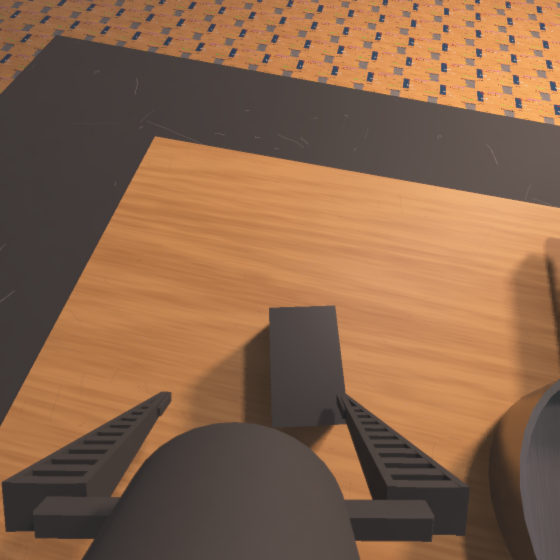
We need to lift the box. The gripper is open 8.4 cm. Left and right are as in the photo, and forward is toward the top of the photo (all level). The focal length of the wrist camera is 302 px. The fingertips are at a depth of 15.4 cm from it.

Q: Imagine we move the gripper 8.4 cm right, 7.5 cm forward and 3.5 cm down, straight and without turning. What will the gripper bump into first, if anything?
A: The box
